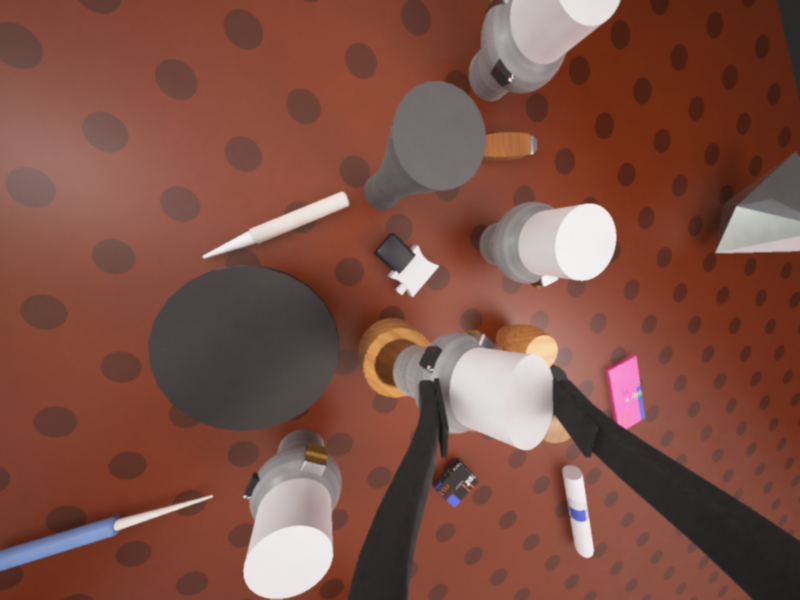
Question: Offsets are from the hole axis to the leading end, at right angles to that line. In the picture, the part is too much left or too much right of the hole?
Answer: Too much right

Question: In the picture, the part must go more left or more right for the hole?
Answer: More left

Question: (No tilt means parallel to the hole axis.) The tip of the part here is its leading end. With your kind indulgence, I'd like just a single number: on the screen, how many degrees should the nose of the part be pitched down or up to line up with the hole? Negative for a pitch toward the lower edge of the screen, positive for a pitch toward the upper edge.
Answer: +10°

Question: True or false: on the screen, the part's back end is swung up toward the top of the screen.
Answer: True

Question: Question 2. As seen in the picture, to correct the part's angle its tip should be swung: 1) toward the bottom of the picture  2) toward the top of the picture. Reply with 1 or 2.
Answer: 2

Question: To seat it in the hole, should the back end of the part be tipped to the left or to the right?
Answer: left

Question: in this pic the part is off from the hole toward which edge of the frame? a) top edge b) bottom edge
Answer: b

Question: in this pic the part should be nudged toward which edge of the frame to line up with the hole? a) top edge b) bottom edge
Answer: a
